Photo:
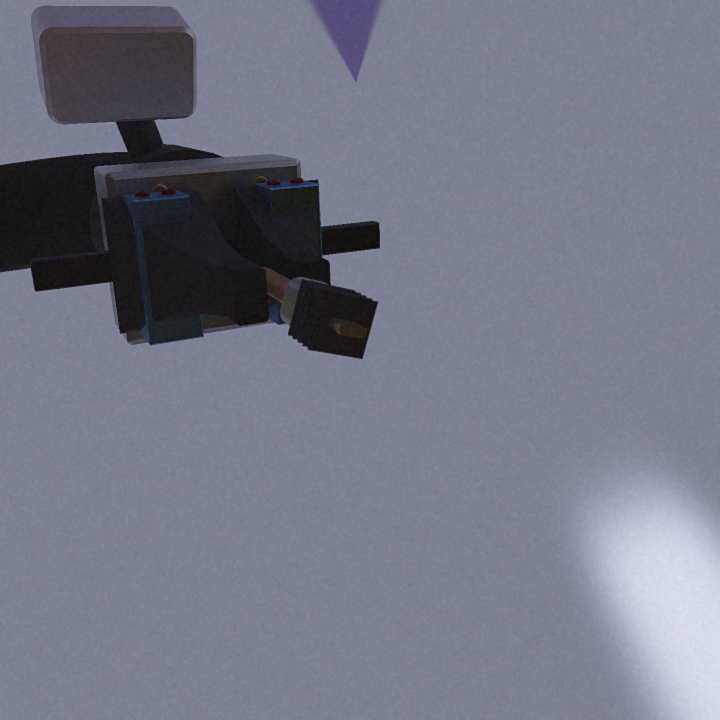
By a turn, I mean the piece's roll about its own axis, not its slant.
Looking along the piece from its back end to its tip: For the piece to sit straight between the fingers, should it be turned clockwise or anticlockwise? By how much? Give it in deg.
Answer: 19° clockwise

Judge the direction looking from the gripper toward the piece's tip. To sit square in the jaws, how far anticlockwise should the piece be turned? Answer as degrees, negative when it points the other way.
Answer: -19

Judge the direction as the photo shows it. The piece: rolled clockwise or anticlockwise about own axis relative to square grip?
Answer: clockwise

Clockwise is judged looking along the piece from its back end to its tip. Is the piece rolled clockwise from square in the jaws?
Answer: no
